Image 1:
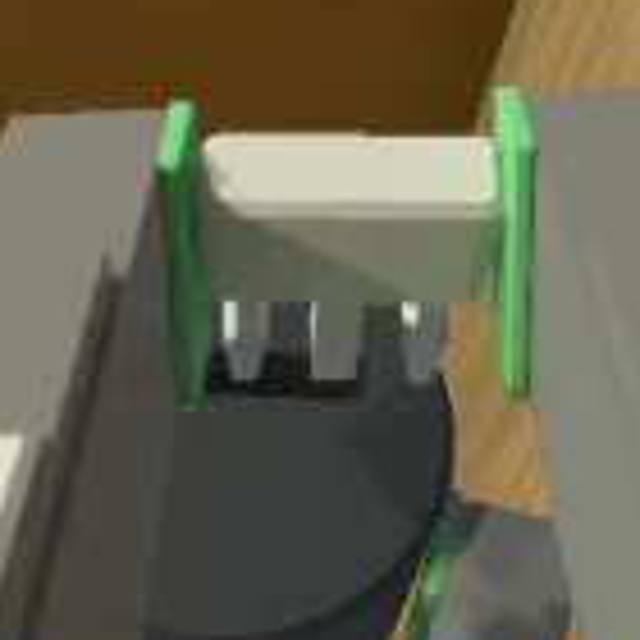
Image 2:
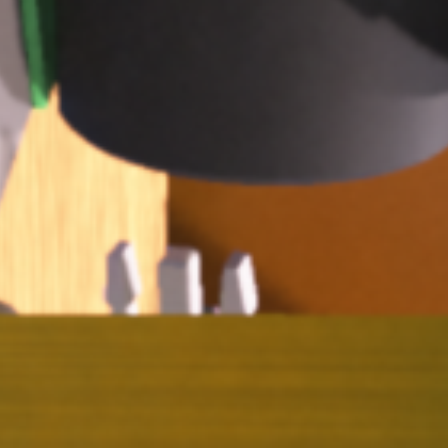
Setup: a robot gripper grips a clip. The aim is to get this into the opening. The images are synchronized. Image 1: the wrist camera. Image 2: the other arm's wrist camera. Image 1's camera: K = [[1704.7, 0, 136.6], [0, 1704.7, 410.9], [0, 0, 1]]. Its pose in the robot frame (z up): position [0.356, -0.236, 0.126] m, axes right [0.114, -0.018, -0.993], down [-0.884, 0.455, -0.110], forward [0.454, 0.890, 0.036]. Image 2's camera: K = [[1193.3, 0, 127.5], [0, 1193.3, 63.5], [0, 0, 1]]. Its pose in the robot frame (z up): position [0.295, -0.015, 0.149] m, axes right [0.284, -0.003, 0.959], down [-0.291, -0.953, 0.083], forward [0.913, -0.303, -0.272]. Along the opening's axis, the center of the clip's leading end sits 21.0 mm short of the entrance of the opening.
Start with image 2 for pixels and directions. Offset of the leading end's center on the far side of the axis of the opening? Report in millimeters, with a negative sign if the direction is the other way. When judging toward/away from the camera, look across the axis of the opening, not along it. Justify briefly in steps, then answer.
Image 2: leading end at (176, 254), opening at (229, 92)
Image 1: leading end at (331, 358), opening at (269, 374)
Let g be the gap along the axis, d the offset away from image 2's camera, and s the offset to the right in image 2
s ≈ -7.1 mm
In image 2 it looks 22.4 mm out along the axis: 0.95 g - 0.32 d - 0.01 s = 22.4
In image 1 it looks 2.6 mm out along the axis: 0.48 g + 0.87 d + 0.14 s = 2.6
Solving: g = 21.0 mm, d = -7.5 mm
So: -7.5
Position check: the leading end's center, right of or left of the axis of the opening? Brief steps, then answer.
Leading end at (176, 254), opening at (229, 92)
Gap along the axis ≈ 21.0 mm
Pushed straight in, it lands at (176, 109)
Its miss has a component of 52.8 px left
Scale that way ≈ 7.43 px/mm
Offset = 52.8 / 7.43 = 7.1 mm
So: Left
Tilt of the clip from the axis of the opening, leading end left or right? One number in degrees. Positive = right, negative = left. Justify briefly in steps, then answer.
Leading end at (176, 254)
10 mm back along its center line: (180, 319)
If it were straight, that would be at (176, 319)
The difference has a component of 4.1 px right
At about 7.16 px/mm, that's 4.1 / 7.16 = 0.6 mm
Its rear end leans asin(0.6 / 10) = 3° that way, so its leading end points left
So: -3
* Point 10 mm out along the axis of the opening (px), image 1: (276, 330)
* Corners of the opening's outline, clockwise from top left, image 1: (173, 348), (365, 356), (366, 401), (171, 393)
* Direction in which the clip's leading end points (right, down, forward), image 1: [0.05, 0.46, 0.89]
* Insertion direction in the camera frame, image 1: [-0.01, 0.46, 0.89]
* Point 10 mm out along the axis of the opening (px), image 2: (228, 159)
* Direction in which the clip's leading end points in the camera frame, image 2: [-0.07, -0.96, -0.28]
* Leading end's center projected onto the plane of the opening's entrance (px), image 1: (310, 451)
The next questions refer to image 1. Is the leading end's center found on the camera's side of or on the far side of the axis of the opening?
Camera's side
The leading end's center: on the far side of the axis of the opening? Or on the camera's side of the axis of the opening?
Camera's side
